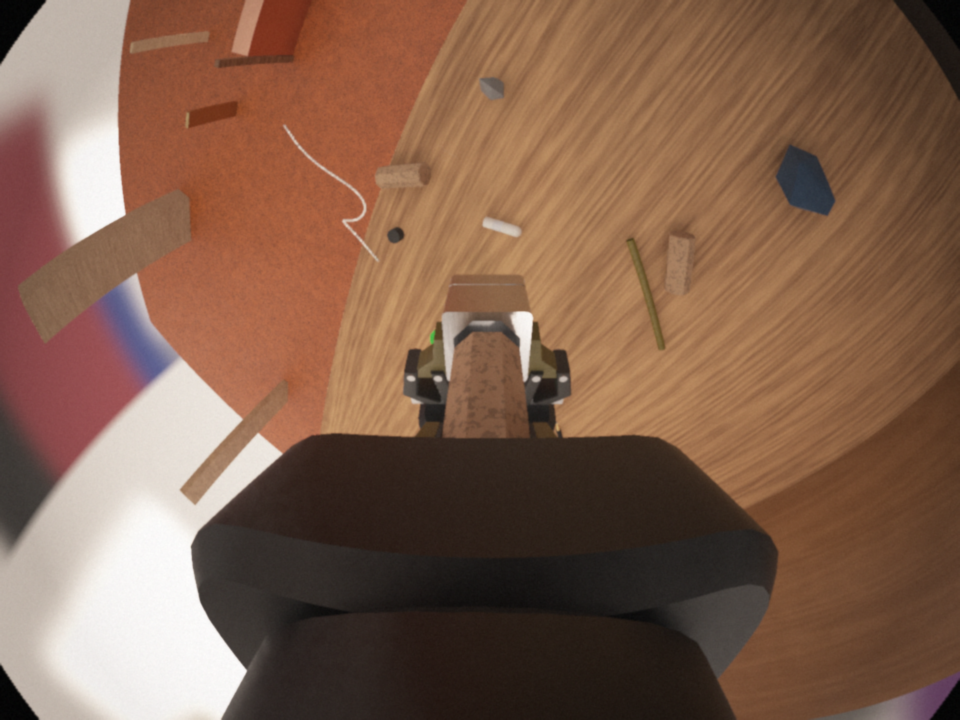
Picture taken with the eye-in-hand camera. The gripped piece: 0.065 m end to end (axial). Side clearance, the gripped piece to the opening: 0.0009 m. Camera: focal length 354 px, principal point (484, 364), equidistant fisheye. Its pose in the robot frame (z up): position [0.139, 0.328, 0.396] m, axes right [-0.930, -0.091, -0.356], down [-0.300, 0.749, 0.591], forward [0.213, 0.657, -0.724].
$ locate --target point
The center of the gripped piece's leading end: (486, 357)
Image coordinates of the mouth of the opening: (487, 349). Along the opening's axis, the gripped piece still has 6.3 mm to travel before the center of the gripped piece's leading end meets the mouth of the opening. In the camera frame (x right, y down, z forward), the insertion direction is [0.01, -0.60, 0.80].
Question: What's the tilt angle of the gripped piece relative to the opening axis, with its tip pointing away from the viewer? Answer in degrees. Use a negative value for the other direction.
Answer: 0.0
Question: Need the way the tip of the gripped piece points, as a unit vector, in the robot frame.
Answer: [0.34, 0.07, -0.94]
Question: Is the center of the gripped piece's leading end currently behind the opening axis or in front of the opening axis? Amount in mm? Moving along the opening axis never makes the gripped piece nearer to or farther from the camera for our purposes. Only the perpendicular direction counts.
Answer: 0.0 mm
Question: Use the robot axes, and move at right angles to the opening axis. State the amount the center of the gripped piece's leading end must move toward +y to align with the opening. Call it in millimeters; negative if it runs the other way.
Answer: 0.0
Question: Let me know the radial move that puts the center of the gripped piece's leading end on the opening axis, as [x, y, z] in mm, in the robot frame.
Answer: [0.0, 0.0, 0.0]
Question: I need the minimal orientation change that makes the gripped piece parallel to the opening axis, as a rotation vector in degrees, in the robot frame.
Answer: [0, 0, 0]
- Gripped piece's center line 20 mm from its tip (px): (486, 387)
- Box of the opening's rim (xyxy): [453, 321, 520, 375]
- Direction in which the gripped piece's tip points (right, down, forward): [0.01, -0.60, 0.80]
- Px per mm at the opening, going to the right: 2.2
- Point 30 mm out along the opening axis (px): (486, 393)
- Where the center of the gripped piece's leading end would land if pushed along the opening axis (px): (487, 349)
